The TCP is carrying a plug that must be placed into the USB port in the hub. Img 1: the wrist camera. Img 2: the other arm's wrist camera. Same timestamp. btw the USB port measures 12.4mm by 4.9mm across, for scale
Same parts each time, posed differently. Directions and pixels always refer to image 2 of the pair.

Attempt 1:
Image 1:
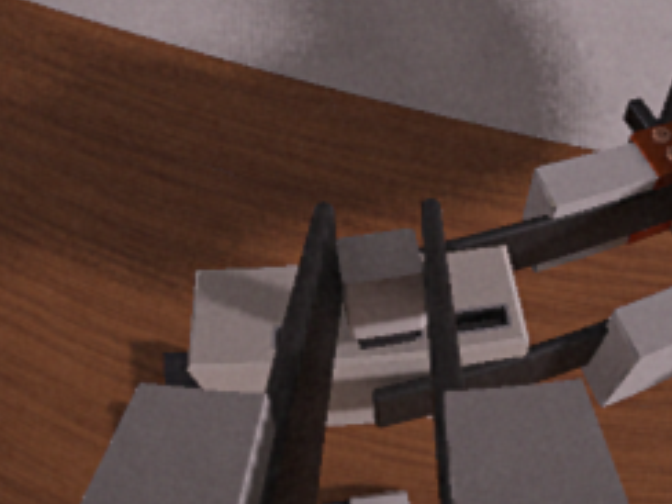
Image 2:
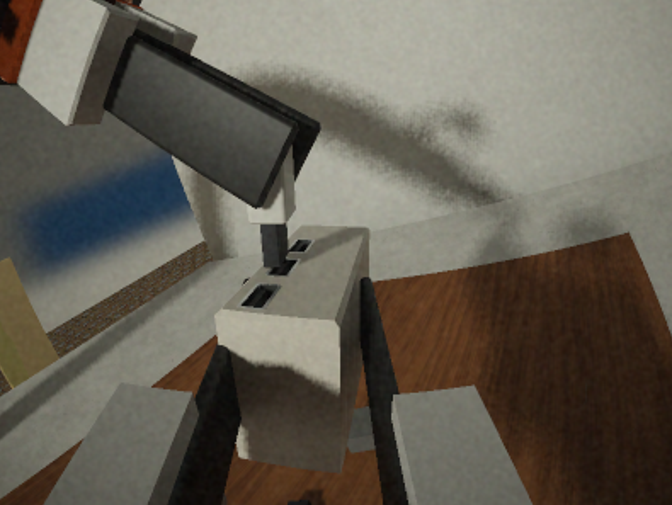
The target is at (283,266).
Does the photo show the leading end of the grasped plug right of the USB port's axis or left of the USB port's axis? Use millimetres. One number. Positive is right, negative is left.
-1.8
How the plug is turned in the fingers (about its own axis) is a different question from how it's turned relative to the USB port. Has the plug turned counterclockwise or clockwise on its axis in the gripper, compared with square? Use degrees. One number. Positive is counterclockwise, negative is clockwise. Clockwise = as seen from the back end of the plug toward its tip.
9
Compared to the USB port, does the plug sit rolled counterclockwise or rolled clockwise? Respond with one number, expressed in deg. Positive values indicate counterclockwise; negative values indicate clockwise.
5
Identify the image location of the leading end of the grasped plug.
(276,259)
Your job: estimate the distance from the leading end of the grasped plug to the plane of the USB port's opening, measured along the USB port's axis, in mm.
1.4 mm

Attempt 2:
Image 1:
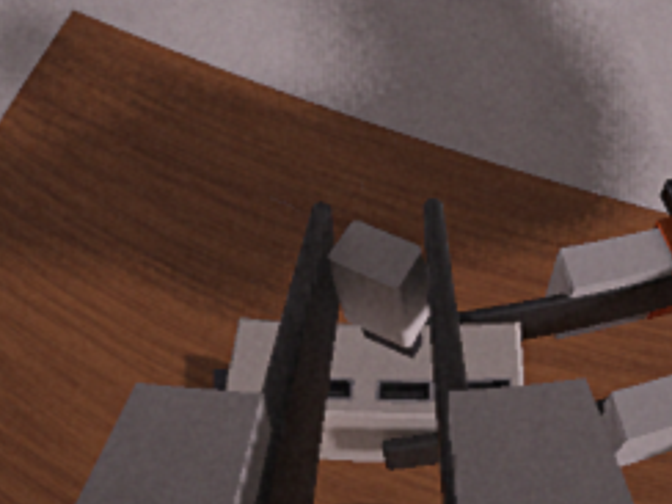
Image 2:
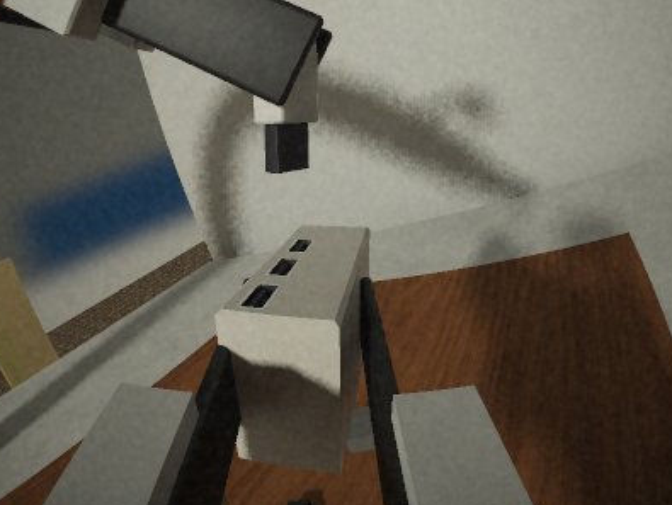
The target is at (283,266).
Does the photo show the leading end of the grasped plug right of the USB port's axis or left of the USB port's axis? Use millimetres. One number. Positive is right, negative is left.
2.0
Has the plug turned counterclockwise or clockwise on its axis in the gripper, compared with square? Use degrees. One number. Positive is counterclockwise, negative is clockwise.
-30
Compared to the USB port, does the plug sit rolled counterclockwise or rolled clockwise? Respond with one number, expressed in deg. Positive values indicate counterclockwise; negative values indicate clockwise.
-26
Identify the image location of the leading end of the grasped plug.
(288,170)
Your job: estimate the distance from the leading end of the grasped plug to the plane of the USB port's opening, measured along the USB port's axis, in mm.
26.0 mm

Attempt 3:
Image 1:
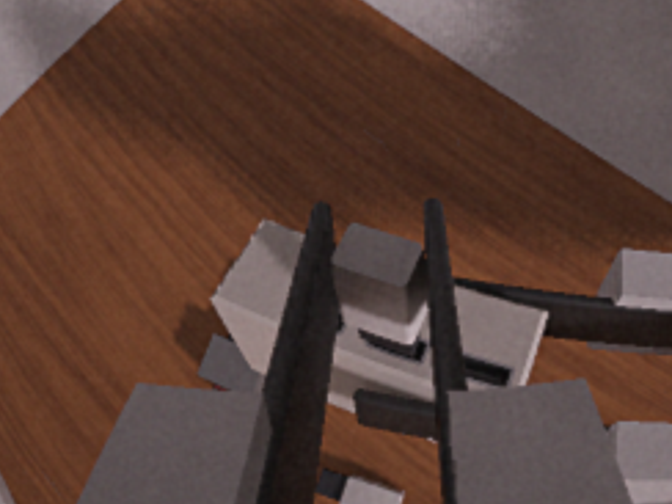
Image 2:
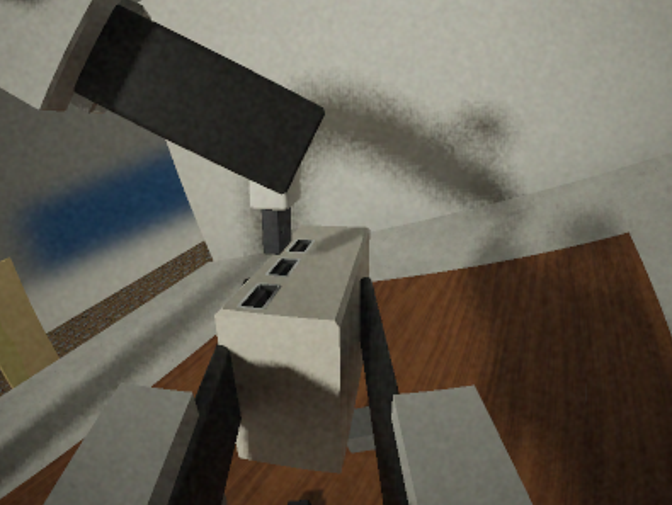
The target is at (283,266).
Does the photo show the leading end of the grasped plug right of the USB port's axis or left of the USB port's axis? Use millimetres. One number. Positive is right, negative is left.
-1.2
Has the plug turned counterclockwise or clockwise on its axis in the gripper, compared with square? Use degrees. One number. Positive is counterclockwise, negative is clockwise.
-23
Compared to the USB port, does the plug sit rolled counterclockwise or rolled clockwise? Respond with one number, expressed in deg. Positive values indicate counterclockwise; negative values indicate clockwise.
1
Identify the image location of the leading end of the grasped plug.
(278,247)
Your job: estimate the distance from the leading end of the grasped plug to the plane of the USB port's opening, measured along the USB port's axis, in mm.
5.0 mm

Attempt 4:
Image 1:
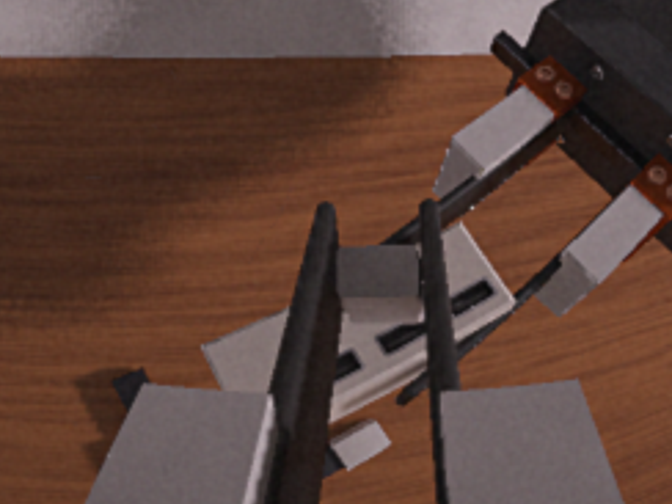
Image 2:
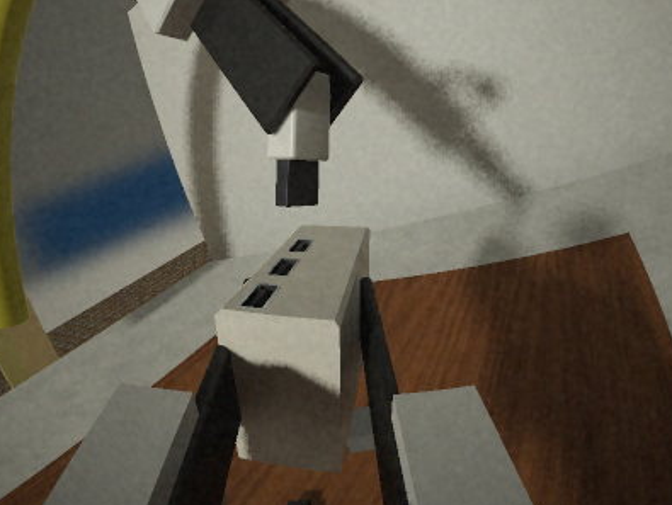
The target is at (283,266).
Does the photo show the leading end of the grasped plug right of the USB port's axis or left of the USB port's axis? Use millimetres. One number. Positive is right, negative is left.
4.2
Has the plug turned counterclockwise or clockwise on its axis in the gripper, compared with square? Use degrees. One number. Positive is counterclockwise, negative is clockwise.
-1
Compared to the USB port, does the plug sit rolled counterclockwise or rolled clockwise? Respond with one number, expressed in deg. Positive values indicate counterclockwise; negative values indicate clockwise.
-29
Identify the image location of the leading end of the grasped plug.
(297,205)
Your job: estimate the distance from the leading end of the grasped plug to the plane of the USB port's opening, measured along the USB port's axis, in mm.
16.3 mm

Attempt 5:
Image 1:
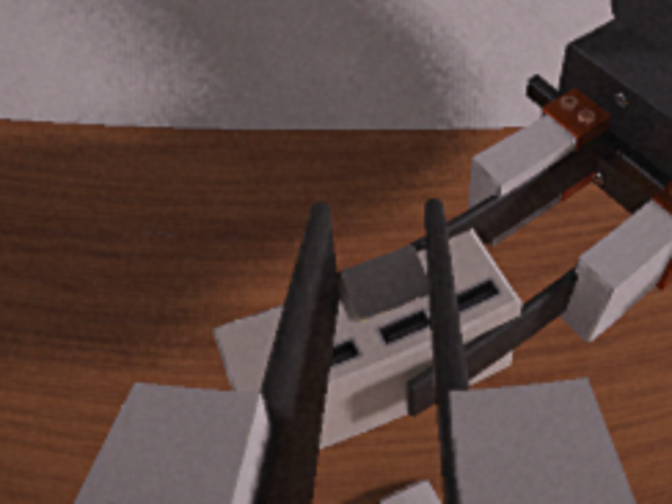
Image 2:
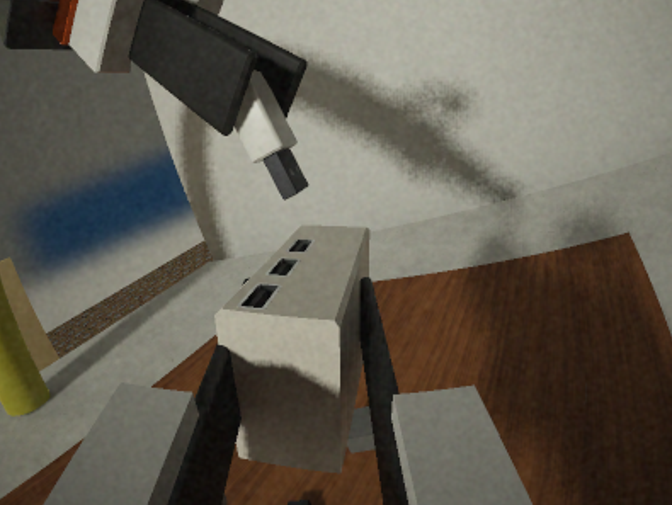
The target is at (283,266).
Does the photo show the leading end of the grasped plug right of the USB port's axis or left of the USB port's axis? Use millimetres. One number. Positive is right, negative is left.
4.2
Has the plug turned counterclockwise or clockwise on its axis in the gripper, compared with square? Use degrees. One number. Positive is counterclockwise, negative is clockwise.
20
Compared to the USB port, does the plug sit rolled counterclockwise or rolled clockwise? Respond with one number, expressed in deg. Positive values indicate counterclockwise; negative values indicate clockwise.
-2
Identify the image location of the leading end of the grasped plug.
(297,192)
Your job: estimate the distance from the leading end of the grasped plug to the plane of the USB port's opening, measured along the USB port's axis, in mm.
19.1 mm

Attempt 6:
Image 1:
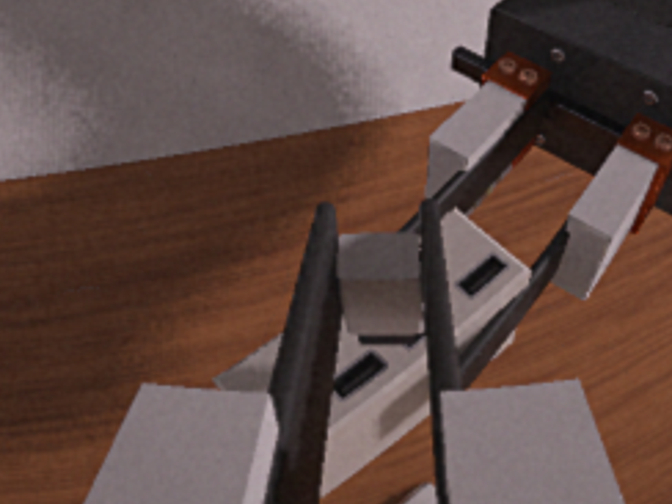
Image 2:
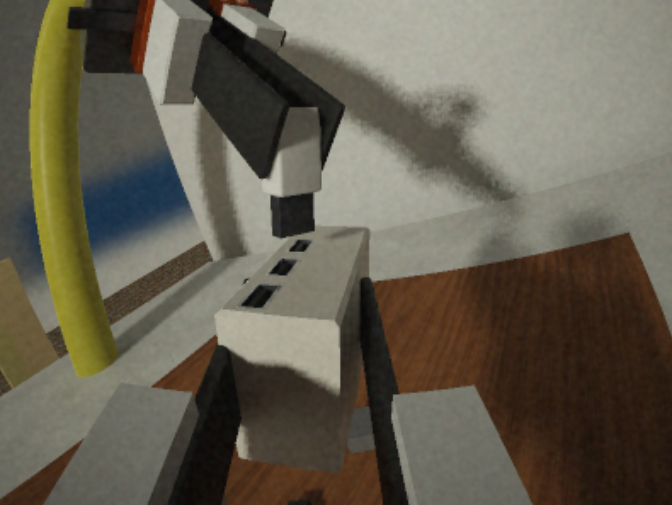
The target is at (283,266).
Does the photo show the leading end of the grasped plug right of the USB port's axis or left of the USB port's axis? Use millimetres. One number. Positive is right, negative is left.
3.1
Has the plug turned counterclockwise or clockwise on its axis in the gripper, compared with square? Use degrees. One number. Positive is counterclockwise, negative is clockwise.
0
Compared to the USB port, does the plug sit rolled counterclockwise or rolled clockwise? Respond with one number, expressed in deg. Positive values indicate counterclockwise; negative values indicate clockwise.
-40
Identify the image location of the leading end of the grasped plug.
(293,233)
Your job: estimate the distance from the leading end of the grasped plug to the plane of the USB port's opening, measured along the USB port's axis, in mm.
6.7 mm
